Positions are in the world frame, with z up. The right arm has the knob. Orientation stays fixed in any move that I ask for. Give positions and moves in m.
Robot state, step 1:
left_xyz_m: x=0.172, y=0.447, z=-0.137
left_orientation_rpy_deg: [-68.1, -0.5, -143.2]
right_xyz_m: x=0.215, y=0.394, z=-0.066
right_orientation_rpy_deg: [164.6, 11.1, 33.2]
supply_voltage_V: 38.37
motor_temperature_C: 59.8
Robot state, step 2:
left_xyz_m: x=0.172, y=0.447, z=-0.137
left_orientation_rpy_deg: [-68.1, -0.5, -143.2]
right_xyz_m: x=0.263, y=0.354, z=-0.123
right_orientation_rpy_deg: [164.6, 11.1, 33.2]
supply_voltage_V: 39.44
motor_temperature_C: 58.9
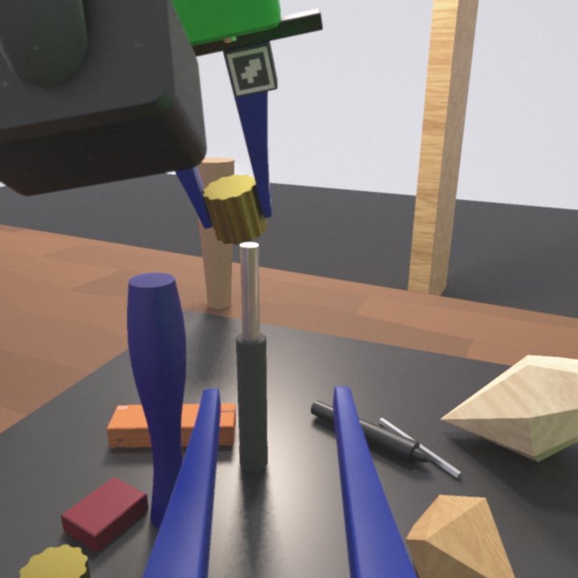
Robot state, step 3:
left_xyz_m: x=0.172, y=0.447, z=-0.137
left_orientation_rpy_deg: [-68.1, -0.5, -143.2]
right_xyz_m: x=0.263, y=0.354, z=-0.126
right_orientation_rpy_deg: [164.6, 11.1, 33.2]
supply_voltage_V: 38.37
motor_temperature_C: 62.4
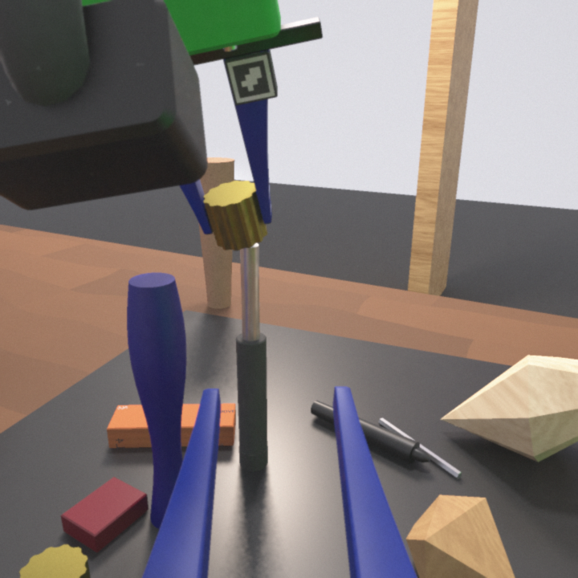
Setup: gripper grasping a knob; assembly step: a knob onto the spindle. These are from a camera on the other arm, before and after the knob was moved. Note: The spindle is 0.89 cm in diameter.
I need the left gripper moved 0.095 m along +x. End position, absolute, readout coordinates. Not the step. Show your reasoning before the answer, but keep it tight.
Now at x=0.172, y=0.447, z=-0.137
Move by x=0.095, y=0.000, z=0.000
x: 0.172 + 0.095 = 0.267
y: 0.447 + 0.000 = 0.447
z: -0.137 + 0.000 = -0.137
Answer: x=0.267, y=0.447, z=-0.137
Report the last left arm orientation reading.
[-68.1, -0.5, -143.2]
